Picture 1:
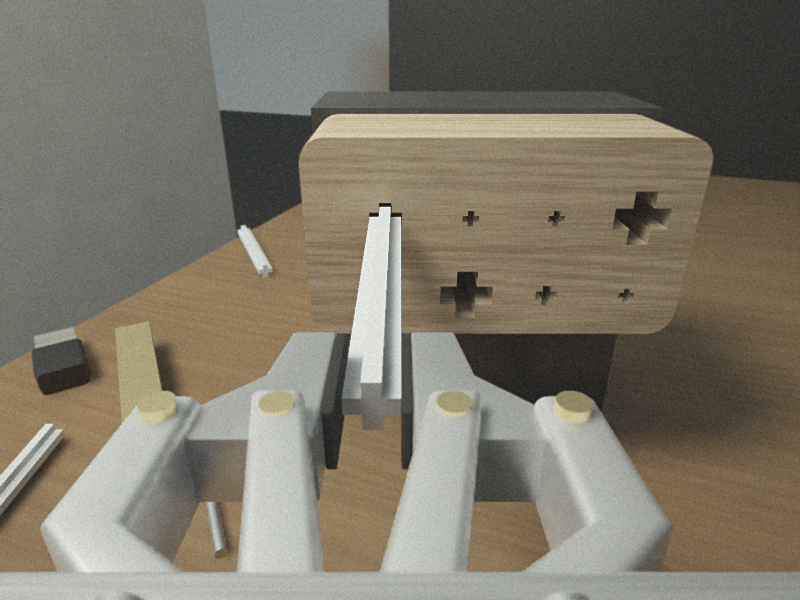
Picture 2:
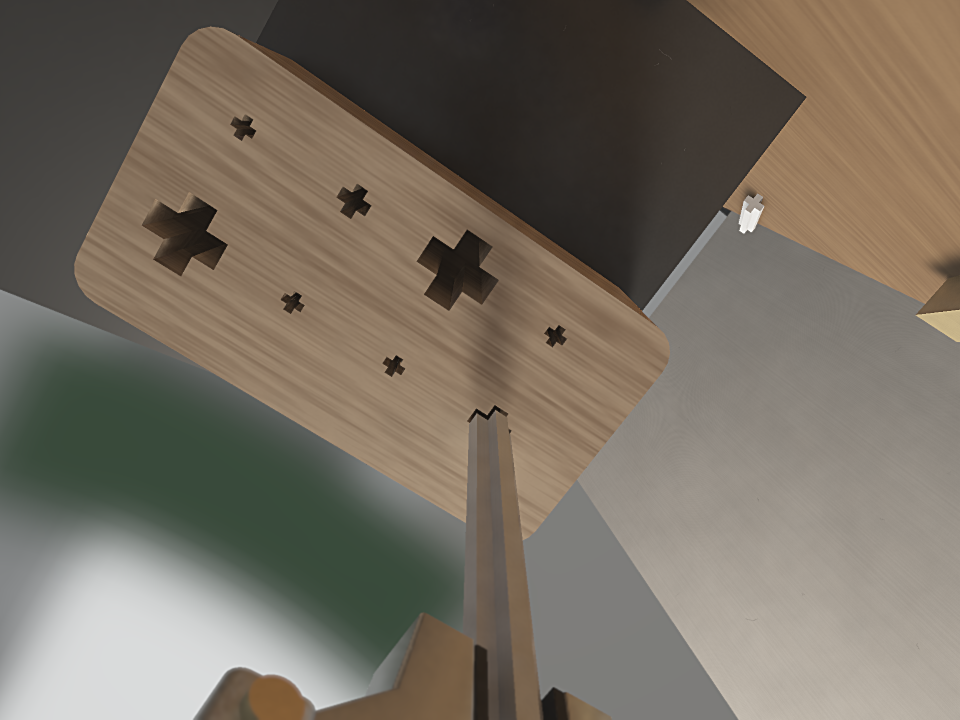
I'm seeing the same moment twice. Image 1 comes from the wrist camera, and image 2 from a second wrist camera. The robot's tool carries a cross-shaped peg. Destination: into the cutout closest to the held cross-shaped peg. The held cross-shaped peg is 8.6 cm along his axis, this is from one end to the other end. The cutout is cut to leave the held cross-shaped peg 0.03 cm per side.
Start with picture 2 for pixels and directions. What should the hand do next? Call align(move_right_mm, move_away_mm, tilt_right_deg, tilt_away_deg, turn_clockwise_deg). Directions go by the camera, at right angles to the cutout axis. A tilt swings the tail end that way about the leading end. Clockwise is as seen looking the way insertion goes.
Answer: align(-0.1, 0.1, 0, 0, 0)
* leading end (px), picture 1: (385, 221)
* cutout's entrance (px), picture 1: (385, 218)
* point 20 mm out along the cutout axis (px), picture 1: (383, 243)
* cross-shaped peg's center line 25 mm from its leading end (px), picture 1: (382, 254)
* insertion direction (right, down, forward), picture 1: [0.00, -0.45, 0.89]
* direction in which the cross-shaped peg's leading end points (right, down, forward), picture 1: [0.00, -0.45, 0.89]
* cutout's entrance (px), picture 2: (489, 426)
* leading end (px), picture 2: (489, 429)
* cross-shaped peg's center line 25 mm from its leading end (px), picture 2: (492, 483)
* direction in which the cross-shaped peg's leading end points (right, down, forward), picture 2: [0.00, -0.30, 0.95]
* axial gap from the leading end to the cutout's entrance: 2.3 mm
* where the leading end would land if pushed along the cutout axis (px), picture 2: (489, 425)
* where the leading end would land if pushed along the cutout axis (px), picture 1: (385, 219)
